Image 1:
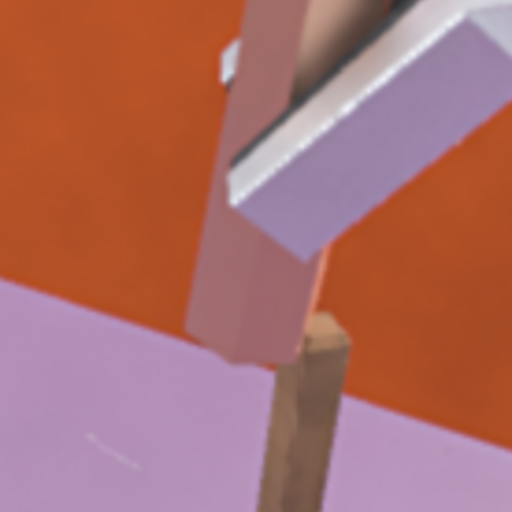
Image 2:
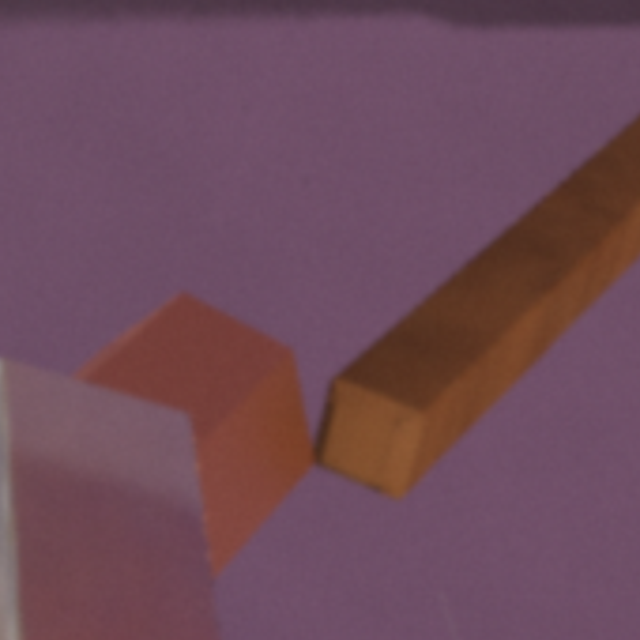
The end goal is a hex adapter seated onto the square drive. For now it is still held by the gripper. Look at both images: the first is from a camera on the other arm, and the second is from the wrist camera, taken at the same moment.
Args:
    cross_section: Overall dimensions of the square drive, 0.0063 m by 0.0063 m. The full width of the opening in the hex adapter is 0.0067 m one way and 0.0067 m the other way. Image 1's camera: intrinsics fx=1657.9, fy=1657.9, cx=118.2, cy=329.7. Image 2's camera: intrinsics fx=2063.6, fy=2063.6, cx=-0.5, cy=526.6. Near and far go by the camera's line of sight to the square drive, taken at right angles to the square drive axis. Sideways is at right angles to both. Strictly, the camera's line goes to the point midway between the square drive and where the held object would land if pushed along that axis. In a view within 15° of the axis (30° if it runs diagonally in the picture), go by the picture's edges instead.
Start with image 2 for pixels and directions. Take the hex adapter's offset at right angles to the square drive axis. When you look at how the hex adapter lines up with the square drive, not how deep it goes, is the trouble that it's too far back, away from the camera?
Yes
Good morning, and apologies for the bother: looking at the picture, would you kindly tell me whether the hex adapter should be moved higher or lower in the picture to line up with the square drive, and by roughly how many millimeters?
Lower, by 8.0 mm
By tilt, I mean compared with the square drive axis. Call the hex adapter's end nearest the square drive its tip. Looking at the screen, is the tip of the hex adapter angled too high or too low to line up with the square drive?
Too high
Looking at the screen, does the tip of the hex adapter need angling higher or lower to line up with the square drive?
Lower
